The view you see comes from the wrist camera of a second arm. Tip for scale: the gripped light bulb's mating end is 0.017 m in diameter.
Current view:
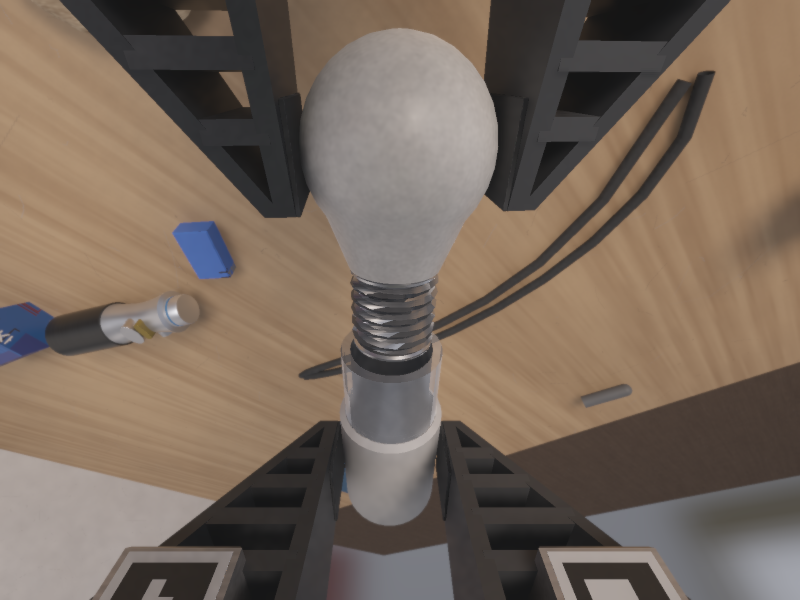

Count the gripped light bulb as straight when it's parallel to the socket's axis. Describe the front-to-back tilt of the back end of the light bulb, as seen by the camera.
Leaning away from the camera
